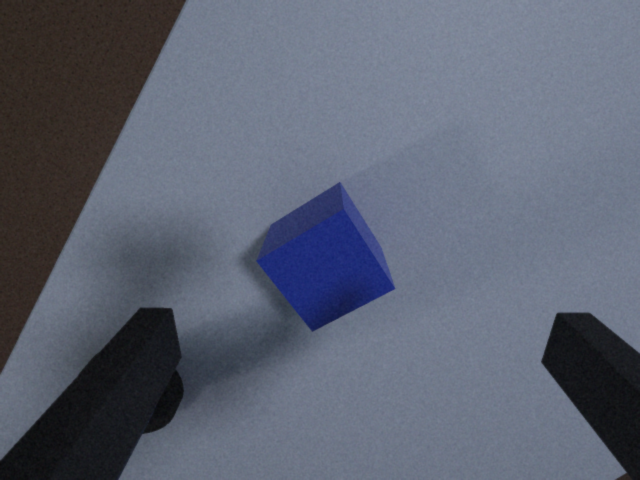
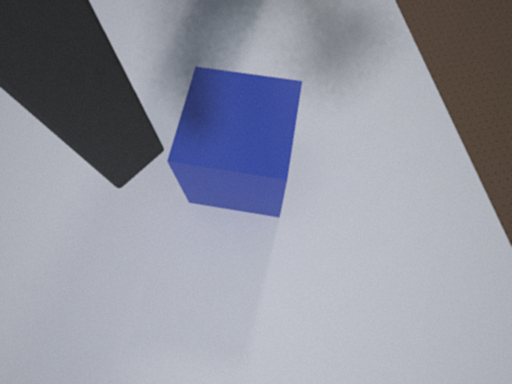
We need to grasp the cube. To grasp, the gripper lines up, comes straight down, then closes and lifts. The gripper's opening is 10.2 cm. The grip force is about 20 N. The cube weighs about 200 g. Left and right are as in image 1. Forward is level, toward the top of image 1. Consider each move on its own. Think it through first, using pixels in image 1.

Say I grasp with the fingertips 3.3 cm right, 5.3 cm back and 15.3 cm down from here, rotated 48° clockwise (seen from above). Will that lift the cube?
Open fingertips: [339, 210] and [425, 305]
Their height above the table: 1.7 cm
Way in: a finger hits the cube at [329, 243].
Answer: No

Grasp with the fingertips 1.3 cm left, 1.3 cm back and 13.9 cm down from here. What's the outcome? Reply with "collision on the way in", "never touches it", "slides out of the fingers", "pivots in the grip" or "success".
Open fingertips: [243, 214] and [401, 215]
Their height above the table: 3.1 cm
Way in: clear.
The fingers overlap it by 3.0 cm from their tips.
They meet a corner or a slope.
That's too steep for friction to hold.
Answer: slides out of the fingers

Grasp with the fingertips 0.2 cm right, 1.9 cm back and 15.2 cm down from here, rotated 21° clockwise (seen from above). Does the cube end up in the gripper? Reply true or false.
Open fingertips: [273, 189] and [410, 241]
Their height above the table: 1.8 cm
Way in: clear.
The fingers overlap it by 4.3 cm from their tips.
They meet a corner or a slope.
That's too steep for friction to hold.
Answer: false

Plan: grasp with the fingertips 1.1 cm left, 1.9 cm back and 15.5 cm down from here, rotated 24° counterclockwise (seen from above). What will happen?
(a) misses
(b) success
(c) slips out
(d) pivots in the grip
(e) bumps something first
Open fingertips: [259, 240] and [394, 186]
Their height above the table: 1.5 cm
Way in: clear.
The fingers overlap it by 4.6 cm from their tips.
Width at the pads: 6.1 cm
Once gripped, the pads press on it head-on.
Weight: about 200 g
Center of mass: [326, 253], 2.4 cm horizontally from the middle of where it's gripped
The pads can hold that.
Answer: b

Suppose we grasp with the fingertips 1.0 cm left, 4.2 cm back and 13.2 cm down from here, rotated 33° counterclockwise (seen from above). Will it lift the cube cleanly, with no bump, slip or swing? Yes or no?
Open fingertips: [264, 294] and [394, 219]
Their height above the table: 3.8 cm
Way in: clear.
The fingers overlap it by 2.3 cm from their tips.
Width at the pads: 6.0 cm
Once gripped, the pads press on it head-on.
Weight: about 200 g
Center of mass: [326, 253], 0.0 cm horizontally from the middle of where it's gripped
The pads can hold that.
Answer: Yes

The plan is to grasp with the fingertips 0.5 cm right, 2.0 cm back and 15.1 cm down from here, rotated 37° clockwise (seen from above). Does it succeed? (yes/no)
Open fingertips: [286, 174] and [403, 258]
Their height above the table: 1.9 cm
Way in: clear.
The fingers overlap it by 4.2 cm from their tips.
Width at the pads: 6.3 cm
Once gripped, the pads press on it about 10° from head-on.
Weight: about 200 g
Center of mass: [326, 253], 2.5 cm horizontally from the middle of where it's gripped
The pads can hold that.
Answer: yes

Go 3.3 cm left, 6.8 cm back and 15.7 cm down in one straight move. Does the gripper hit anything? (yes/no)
Path of the gripper's tip: [361, 336] to [295, 274]
Height above the table: 17.0 cm to 1.2 cm
After 12.2 cm, a finger hits the cube at [388, 278].
Answer: yes

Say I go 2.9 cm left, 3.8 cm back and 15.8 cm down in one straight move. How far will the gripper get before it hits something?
Path of the gripper's tip: [361, 336] to [299, 237]
Height above the table: 17.0 cm to 1.2 cm
After 14.1 cm, a finger hits the cube at [386, 275].
Answer: About 14.1 cm
